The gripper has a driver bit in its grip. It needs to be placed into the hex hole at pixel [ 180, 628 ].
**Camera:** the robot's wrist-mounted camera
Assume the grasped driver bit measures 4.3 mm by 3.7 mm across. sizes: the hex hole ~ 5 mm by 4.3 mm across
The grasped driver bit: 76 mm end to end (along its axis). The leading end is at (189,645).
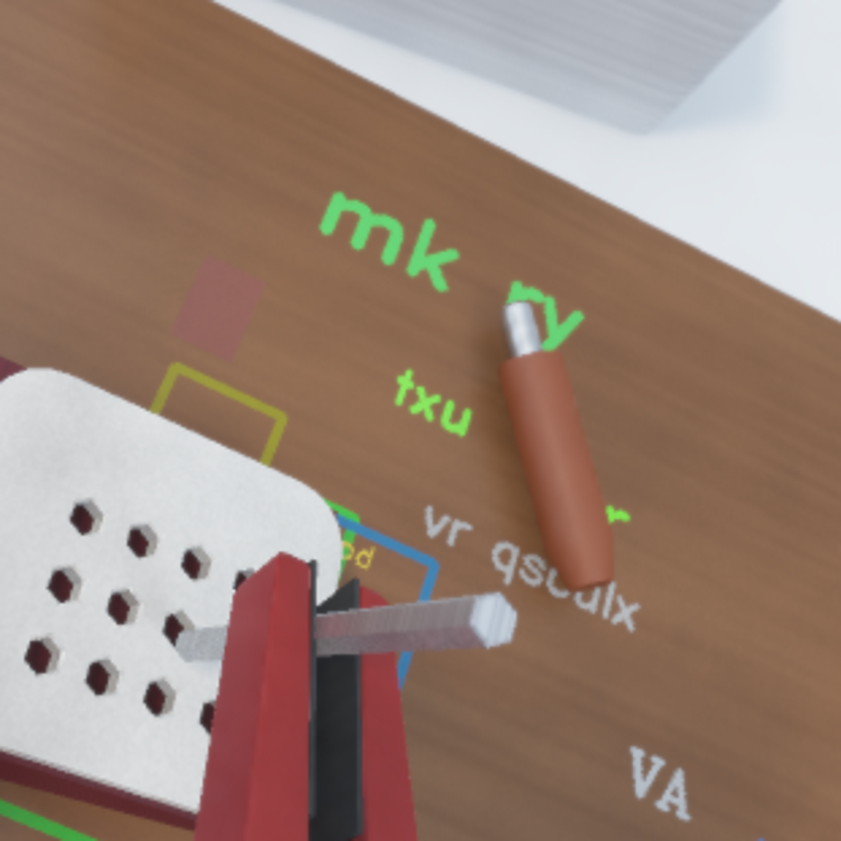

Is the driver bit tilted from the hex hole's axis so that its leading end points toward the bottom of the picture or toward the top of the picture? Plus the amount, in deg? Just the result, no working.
2° up
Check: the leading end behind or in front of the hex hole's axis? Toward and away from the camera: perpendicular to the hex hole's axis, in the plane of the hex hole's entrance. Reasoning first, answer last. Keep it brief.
Leading end at (189,645), hex hole at (180,628)
Gap along the axis ≈ 7.0 mm
Pushed straight in, it lands at (164,651)
Its miss has a component of 20.5 px toward the viewer
Scale that way ≈ 6.79 px/mm
Offset = 20.5 / 6.79 = 3.0 mm
Answer: in front
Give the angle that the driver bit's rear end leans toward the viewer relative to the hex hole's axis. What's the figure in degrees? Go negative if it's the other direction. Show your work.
Leading end at (189,645)
50 mm back along its center line: (353,631)
If it were straight, that would be at (435,587)
The difference has a component of 83.4 px toward the viewer
At about 8.32 px/mm, that's 83.4 / 8.32 = 10.0 mm
Its rear end leans asin(10.0 / 50) = 12° that way, so its leading end points away from the viewer
Answer: 12
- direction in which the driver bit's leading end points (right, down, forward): [-0.40, 0.24, 0.88]
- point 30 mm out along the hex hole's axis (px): (303,596)
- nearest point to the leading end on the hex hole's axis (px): (205,621)
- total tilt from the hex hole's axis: 12°
